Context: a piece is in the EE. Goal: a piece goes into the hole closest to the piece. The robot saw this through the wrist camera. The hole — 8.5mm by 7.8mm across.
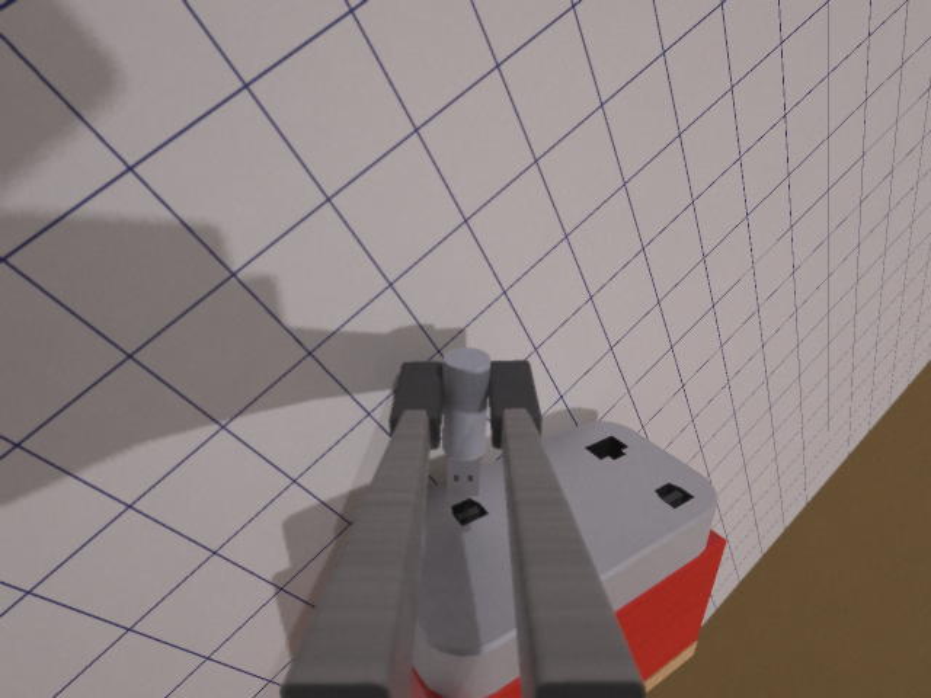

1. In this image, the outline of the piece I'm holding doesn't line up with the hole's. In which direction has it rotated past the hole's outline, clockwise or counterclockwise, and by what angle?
Clockwise, 32°.
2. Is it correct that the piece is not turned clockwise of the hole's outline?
No
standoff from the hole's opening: 9 mm
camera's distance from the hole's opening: 14.6 cm
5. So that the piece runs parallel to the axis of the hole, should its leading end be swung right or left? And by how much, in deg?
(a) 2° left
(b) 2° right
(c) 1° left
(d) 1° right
b
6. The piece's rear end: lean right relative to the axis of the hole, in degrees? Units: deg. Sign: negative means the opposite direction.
+2
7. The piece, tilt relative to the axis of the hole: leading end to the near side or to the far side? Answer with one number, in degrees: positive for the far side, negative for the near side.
-1
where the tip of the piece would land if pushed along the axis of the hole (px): [463, 513]
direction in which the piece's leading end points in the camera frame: [-0.03, 0.90, 0.43]
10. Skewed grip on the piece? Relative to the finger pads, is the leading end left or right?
left
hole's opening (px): [468, 510]
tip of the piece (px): [462, 486]
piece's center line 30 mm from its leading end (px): [466, 384]
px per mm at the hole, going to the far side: 2.7
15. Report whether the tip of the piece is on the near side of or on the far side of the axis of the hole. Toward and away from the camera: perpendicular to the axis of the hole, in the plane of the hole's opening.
near side
